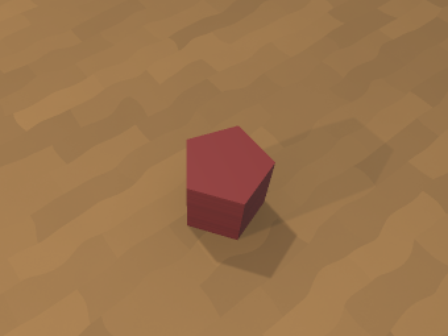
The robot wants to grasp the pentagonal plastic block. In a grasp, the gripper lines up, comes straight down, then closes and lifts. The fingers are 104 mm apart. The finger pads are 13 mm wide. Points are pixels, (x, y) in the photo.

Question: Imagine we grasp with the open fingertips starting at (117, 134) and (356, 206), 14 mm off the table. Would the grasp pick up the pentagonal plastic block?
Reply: Yes
